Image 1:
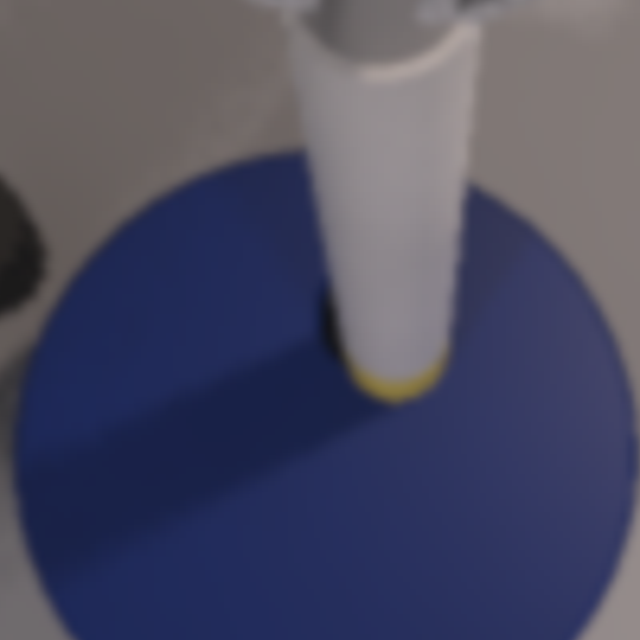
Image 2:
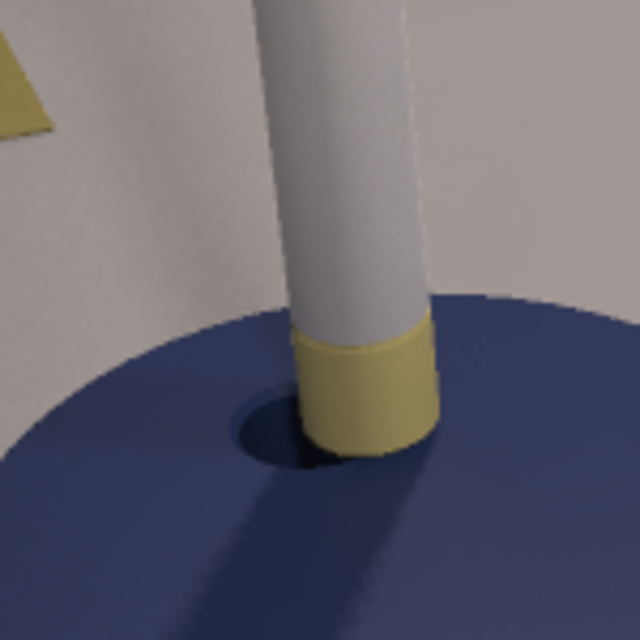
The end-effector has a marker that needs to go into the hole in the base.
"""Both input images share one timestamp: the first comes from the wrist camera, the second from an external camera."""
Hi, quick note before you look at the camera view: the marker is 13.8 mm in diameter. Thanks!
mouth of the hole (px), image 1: [371, 314]
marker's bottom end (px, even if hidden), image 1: [396, 351]
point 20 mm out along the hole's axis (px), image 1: [376, 279]
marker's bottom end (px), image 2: [371, 422]
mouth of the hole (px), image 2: [310, 423]
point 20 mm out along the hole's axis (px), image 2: [299, 251]
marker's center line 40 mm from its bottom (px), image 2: [335, 73]
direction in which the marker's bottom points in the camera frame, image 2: [0.06, 0.85, 0.52]
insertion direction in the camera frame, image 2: [0.01, 0.87, 0.49]
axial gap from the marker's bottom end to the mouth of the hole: 1 mm
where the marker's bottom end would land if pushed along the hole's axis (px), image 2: [372, 426]
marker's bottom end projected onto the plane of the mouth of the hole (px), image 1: [396, 352]

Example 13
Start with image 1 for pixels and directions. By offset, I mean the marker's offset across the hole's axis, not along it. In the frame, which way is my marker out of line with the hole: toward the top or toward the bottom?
bottom

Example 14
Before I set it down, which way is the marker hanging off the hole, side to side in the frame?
Right

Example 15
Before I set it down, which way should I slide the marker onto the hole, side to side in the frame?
Left

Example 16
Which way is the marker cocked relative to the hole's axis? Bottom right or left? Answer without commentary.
right

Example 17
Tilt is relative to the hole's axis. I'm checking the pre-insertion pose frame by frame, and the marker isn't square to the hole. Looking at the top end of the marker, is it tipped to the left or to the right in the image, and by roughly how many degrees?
To the left, about 3°

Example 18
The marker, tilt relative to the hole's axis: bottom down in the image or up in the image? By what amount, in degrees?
0 degrees

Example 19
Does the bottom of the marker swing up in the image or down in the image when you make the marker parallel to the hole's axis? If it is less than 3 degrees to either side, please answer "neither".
neither
